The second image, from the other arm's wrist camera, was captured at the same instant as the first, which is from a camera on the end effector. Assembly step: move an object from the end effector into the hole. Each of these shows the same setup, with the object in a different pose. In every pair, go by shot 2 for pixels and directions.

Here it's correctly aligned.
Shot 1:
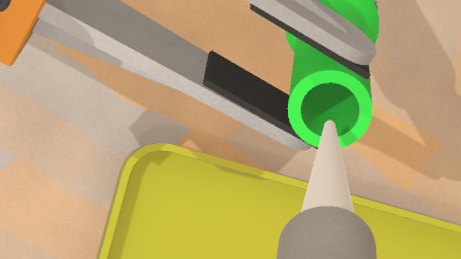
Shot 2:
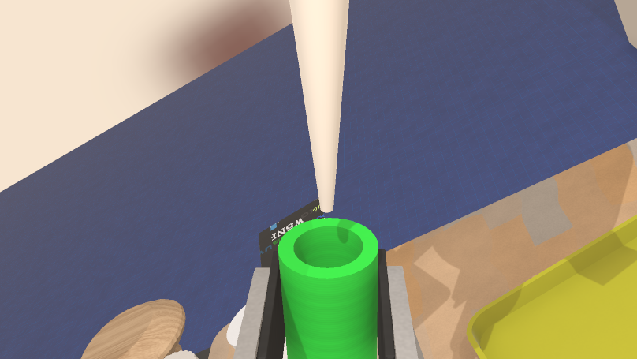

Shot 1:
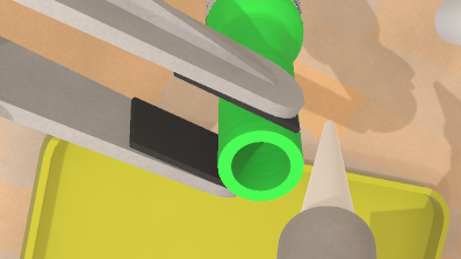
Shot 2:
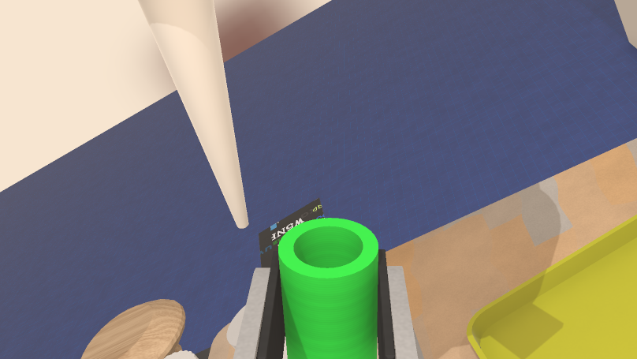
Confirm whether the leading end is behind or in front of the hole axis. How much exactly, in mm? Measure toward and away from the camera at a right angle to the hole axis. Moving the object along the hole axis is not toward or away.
behind, 8.8 mm
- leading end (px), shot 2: x=242, y=224

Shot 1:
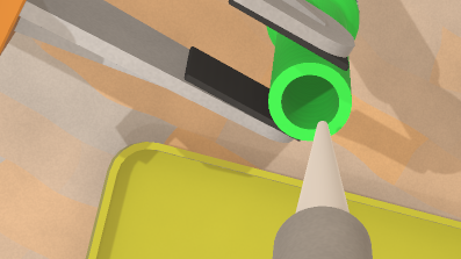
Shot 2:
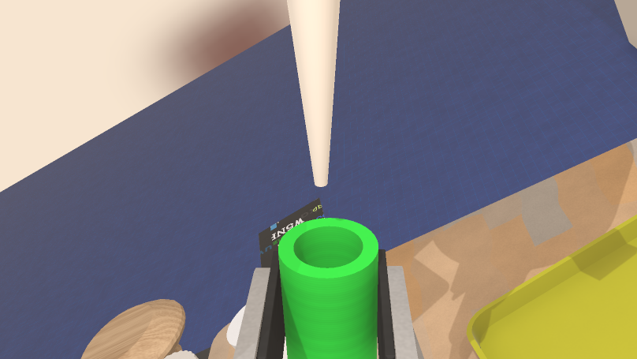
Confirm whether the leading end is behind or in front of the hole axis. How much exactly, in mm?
behind, 2.6 mm
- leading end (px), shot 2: x=321, y=183

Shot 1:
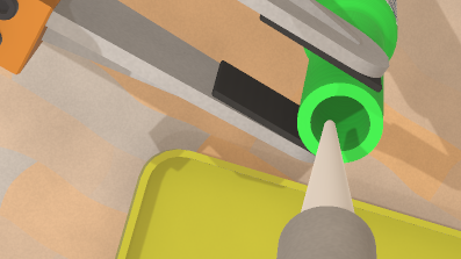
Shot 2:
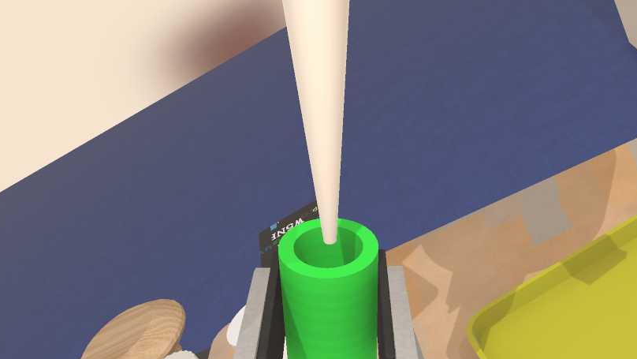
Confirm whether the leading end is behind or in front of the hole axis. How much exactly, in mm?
in front, 2.2 mm
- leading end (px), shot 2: x=330, y=240

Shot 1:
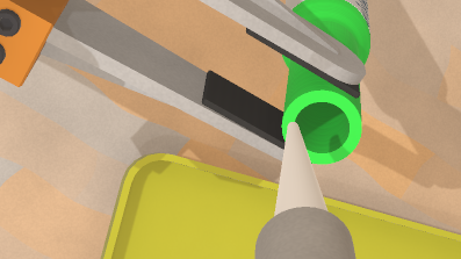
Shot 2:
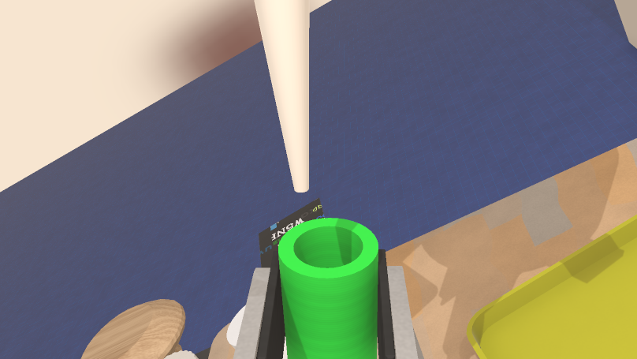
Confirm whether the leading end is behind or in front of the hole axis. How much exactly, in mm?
in front, 8.9 mm
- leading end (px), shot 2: x=301, y=189

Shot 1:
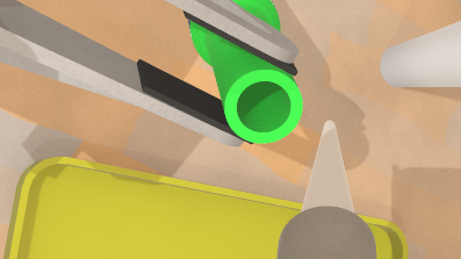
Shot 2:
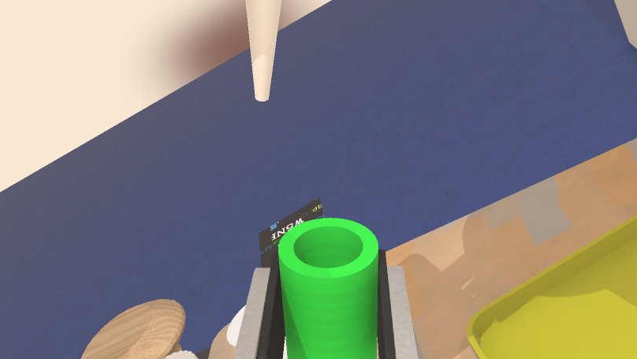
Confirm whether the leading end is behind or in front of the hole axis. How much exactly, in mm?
behind, 6.7 mm
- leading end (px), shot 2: x=262, y=97
